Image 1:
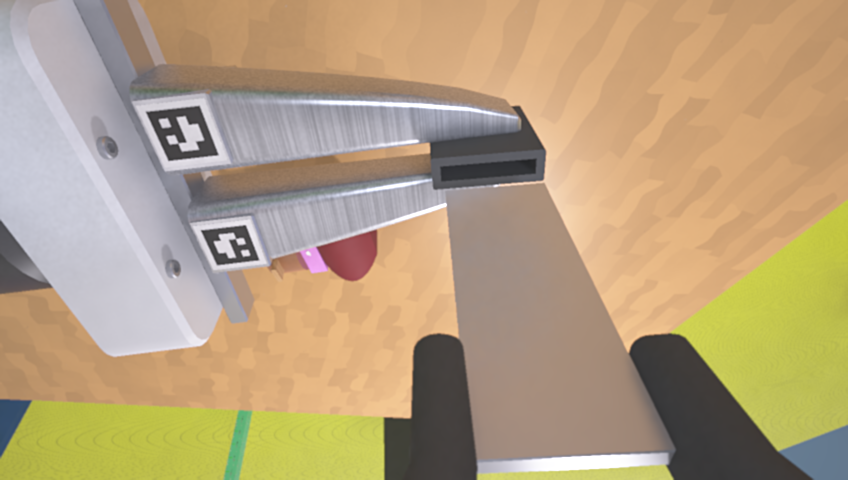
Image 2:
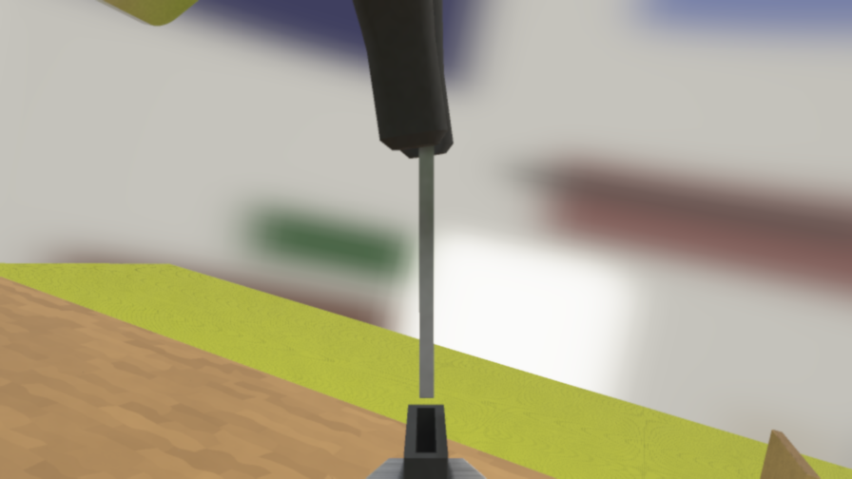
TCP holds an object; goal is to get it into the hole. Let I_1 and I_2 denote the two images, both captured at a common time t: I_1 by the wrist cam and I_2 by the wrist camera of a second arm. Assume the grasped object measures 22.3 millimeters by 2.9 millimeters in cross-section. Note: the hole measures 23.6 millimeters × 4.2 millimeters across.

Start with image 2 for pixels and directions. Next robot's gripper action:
It's lined up and straight, so guide it straight in.

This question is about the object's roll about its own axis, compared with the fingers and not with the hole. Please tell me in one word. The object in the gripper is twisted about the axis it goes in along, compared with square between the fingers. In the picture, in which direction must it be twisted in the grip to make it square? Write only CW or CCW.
CW

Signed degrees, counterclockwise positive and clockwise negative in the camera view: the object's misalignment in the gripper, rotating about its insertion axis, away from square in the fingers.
5°
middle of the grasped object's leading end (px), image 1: (494, 191)
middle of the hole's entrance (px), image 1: (488, 170)
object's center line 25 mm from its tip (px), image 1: (513, 259)
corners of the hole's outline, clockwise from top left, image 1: (440, 166), (536, 158), (535, 173), (441, 181)
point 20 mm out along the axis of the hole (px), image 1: (500, 213)
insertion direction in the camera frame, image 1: [-0.01, -0.58, 0.81]
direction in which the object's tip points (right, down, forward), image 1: [-0.01, -0.58, 0.81]
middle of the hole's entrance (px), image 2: (425, 428)
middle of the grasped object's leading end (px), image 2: (426, 379)
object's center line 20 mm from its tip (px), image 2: (426, 287)
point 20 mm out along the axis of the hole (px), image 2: (425, 336)
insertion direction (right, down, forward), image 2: [0.00, 1.00, 0.08]
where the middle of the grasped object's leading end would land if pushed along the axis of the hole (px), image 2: (426, 428)
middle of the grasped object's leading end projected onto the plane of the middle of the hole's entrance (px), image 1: (488, 170)
